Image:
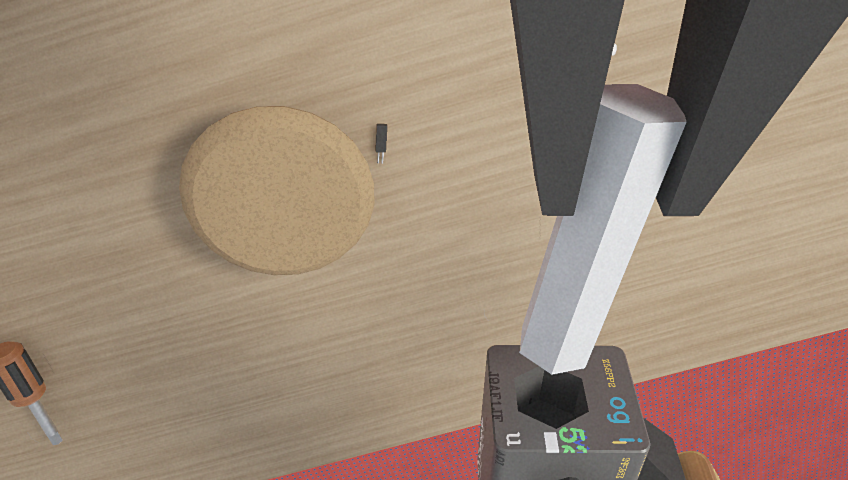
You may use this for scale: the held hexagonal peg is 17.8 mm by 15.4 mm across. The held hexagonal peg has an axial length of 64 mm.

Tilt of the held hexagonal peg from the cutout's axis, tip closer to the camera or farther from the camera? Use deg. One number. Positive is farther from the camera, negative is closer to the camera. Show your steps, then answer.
If it were straight, the held hexagonal peg would be seen about 42° from end-on
It's seen about 48° from end-on
Its rear end leans 48 - 42 = 6° farther from the camera, so its tip points closer to the camera
So: -6

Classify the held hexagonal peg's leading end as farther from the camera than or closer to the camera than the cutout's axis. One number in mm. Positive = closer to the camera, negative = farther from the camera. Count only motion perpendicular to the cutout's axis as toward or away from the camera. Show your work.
Tip at (552, 347), cutout at (550, 394)
Gap along the axis ≈ 11.6 mm
Pushed straight in, it lands at (546, 377)
Its miss has a component of 15.4 px farther from the camera
Scale that way ≈ 3.23 px/mm
Offset = 15.4 / 3.23 = 4.8 mm
So: -4.8

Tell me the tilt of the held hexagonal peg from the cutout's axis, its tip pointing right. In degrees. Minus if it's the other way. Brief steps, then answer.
Tip at (552, 347)
50 mm back along its center line: (617, 166)
If it were straight, that would be at (585, 173)
The difference has a component of 31.1 px right
At about 5.38 px/mm, that's 31.1 / 5.38 = 5.8 mm
Its rear end leans asin(5.8 / 50) = 7° that way, so its tip points left
So: -7

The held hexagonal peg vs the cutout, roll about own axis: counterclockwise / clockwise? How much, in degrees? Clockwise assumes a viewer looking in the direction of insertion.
10° clockwise

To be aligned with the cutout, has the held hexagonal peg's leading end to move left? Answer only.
no

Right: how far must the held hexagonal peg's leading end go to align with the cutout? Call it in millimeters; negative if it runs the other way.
1.7
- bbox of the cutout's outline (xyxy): [514, 364, 588, 426]
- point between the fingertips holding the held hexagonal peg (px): (612, 200)
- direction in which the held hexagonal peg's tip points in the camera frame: [-0.14, 0.79, 0.59]
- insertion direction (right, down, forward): [0.00, 0.76, 0.65]
